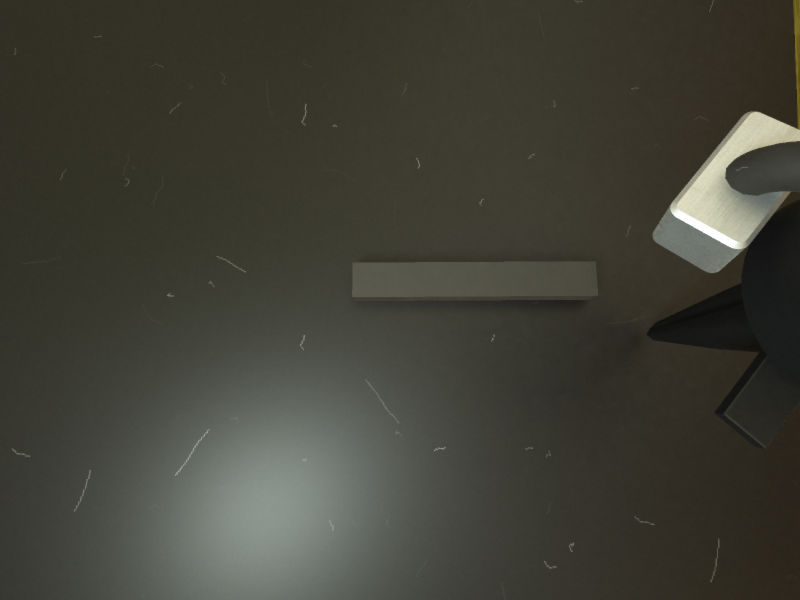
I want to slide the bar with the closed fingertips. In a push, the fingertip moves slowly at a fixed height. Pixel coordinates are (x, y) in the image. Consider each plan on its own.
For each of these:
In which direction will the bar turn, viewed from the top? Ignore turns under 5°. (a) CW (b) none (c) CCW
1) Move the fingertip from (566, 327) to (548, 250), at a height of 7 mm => c
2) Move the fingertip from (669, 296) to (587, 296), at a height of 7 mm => b
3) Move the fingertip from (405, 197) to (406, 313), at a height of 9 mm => c
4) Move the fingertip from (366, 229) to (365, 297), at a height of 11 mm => c
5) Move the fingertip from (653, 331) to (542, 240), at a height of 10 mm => c
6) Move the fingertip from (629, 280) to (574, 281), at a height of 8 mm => b
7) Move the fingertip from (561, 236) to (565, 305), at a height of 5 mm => a
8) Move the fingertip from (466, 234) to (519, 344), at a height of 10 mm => a
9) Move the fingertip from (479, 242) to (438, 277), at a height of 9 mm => c
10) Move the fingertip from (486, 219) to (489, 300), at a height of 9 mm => a
